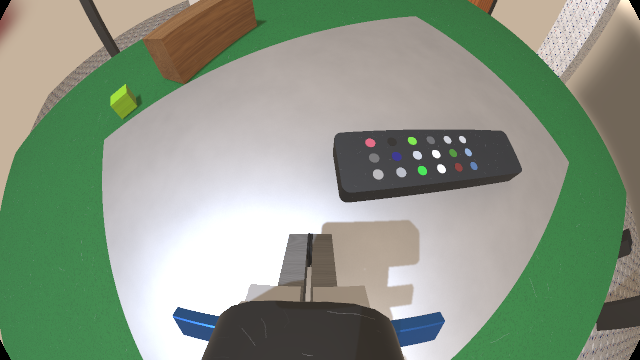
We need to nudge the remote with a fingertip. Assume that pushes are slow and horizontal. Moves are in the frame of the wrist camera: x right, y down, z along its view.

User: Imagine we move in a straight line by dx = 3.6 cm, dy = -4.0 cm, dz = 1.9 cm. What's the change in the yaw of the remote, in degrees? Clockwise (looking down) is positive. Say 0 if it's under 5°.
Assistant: 11

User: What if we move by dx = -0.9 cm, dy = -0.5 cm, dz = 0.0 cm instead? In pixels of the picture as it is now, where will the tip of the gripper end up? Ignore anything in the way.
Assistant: (295, 234)
